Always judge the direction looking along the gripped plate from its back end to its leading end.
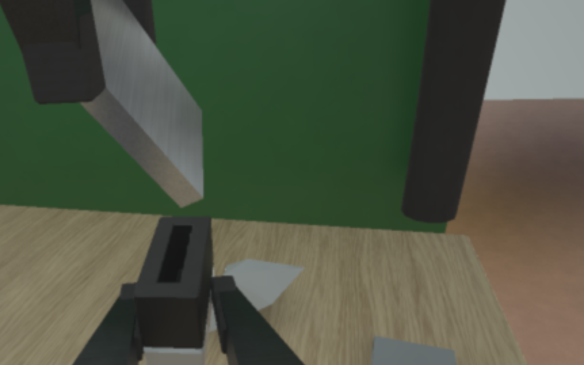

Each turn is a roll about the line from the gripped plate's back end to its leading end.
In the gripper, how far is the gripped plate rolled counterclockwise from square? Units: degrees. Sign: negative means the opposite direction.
-5
